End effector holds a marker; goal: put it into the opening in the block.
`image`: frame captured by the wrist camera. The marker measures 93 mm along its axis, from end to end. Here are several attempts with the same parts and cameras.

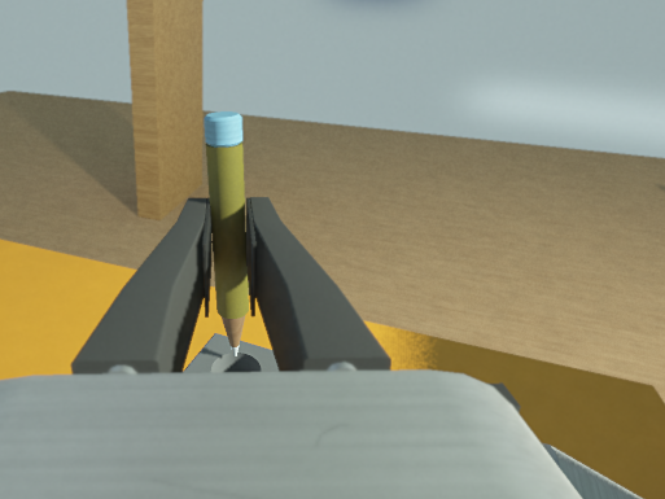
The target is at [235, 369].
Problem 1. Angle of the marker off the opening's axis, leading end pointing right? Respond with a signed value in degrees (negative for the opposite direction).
1

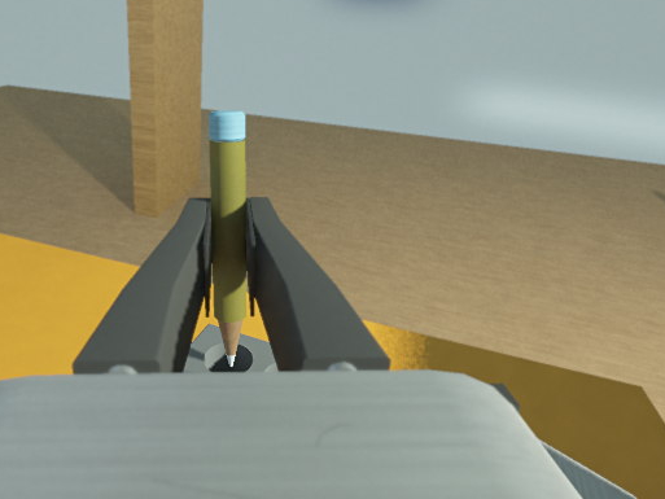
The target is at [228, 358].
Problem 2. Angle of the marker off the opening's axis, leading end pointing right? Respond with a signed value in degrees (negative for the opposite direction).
0

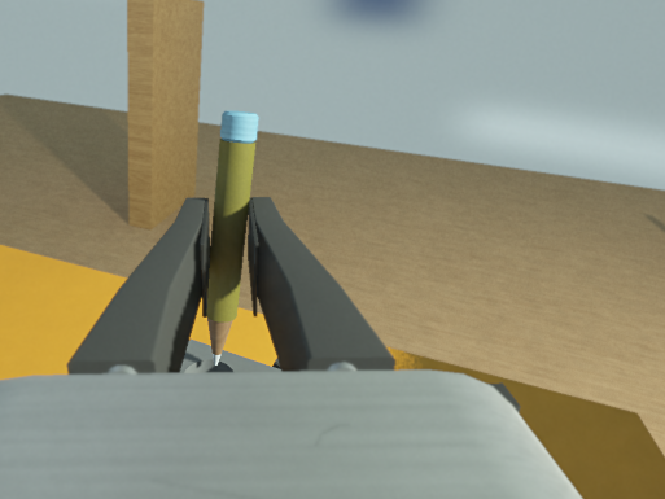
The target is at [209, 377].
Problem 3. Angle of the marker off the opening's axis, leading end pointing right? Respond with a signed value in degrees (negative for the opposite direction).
-5

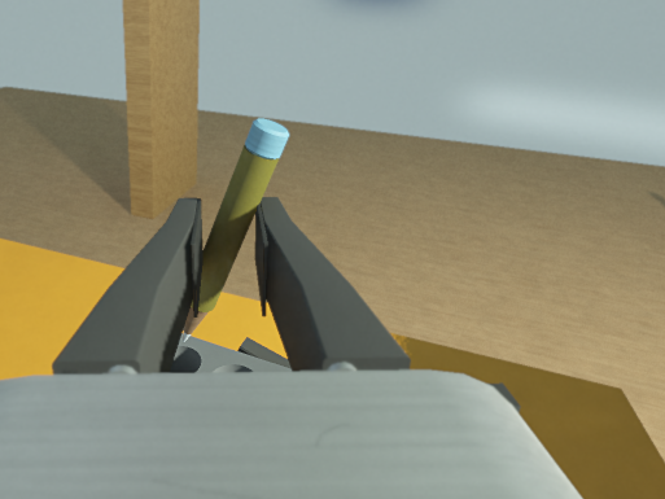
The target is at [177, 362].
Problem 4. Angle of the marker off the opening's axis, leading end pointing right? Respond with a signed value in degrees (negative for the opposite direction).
-19

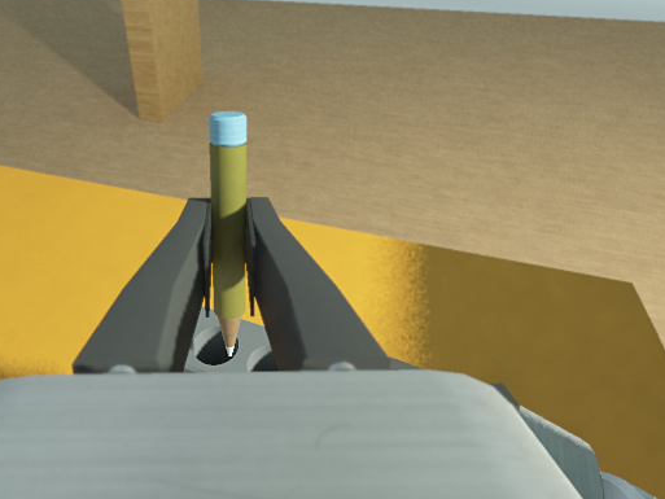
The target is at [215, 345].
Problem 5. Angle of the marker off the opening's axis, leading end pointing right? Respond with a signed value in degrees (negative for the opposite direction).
-6
